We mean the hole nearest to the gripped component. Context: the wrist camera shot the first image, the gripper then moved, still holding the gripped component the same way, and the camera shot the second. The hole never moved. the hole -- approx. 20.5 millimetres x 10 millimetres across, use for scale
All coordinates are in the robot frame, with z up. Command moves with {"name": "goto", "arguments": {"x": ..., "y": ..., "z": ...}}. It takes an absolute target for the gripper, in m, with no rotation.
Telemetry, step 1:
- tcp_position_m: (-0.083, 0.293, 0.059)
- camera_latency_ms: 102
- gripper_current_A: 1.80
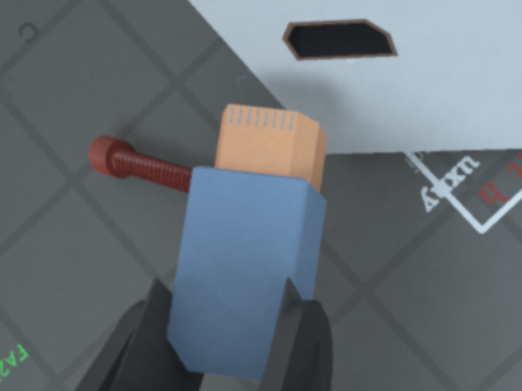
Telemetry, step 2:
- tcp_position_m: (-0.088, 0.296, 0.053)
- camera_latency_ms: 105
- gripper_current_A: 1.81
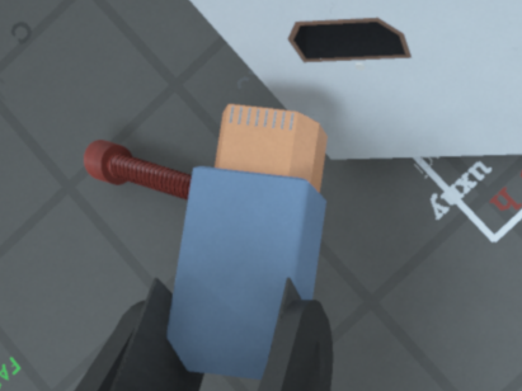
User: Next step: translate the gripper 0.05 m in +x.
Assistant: {"name": "goto", "arguments": {"x": -0.038, "y": 0.296, "z": 0.053}}

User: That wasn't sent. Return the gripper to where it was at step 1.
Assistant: {"name": "goto", "arguments": {"x": -0.083, "y": 0.293, "z": 0.059}}
